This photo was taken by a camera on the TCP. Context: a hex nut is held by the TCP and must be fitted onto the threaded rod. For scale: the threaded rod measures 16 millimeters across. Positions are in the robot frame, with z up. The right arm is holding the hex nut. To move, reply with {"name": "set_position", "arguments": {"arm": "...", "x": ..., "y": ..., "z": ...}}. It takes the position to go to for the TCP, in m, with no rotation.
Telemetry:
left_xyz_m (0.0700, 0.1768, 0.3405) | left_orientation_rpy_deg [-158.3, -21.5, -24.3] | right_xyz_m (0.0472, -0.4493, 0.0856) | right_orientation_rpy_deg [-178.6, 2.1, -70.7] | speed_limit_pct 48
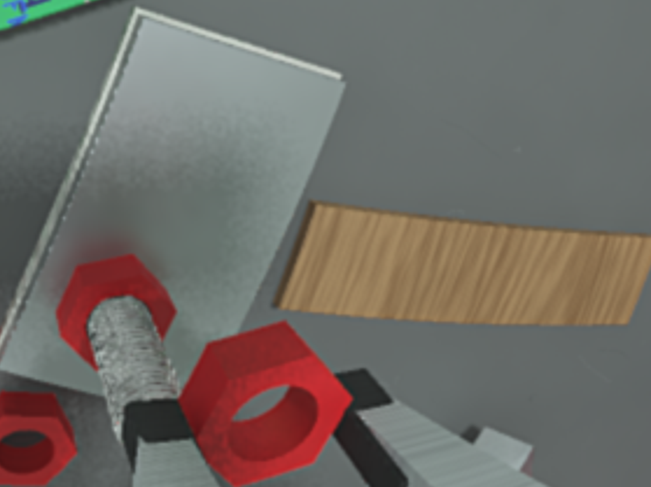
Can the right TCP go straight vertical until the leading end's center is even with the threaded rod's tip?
{"name": "set_position", "arguments": {"arm": "right", "x": 0.0472, "y": -0.4493, "z": 0.0737}}

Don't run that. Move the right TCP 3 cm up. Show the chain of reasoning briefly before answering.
Now at (0.0472, -0.4493, 0.0856)
Move by (0.0000, 0.0000, 0.0300)
x: 0.0472 + 0.0000 = 0.0472
y: -0.4493 + 0.0000 = -0.4493
z: 0.0856 + 0.0300 = 0.1156
Final answer: {"name": "set_position", "arguments": {"arm": "right", "x": 0.0472, "y": -0.4493, "z": 0.1156}}
